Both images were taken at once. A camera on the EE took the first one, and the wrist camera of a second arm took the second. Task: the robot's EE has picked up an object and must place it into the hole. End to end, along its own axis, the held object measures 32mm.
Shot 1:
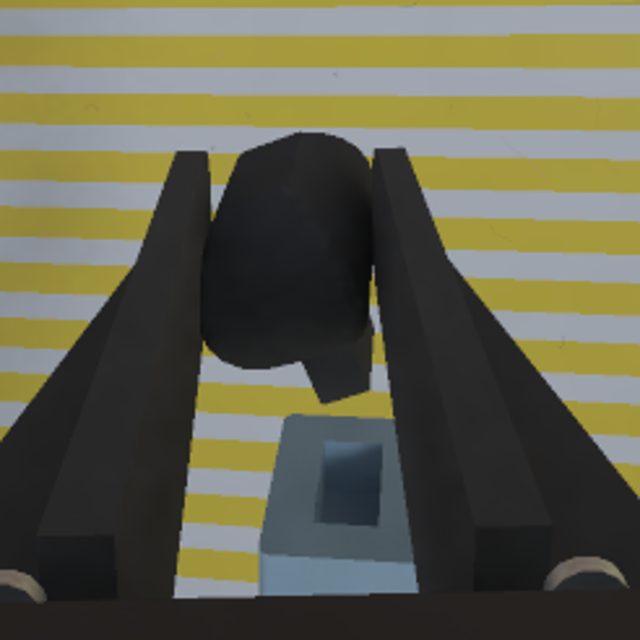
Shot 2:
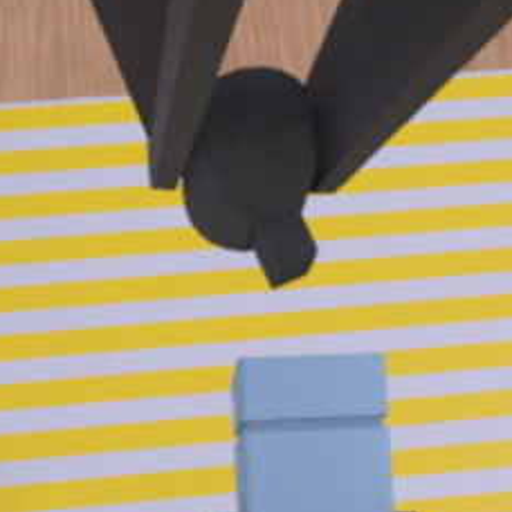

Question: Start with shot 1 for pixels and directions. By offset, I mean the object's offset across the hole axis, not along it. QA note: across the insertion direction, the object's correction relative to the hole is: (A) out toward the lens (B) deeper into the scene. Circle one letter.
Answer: A
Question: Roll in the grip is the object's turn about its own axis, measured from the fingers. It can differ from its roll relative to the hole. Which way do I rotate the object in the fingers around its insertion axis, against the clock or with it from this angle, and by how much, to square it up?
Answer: Against the clock, 6.9°
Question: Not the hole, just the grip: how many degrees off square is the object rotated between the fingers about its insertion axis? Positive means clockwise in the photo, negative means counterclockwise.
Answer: 6.9°
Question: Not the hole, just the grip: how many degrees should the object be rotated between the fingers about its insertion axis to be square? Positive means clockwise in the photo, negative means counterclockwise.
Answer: -6.9°
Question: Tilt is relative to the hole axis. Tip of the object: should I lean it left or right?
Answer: Left.
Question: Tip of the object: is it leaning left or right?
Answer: Right.
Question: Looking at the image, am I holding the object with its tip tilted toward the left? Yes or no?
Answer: No
